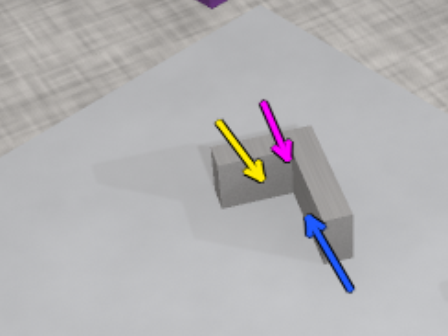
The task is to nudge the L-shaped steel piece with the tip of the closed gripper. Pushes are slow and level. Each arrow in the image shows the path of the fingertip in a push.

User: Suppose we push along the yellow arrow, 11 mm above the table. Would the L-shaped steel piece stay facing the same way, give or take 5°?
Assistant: No.
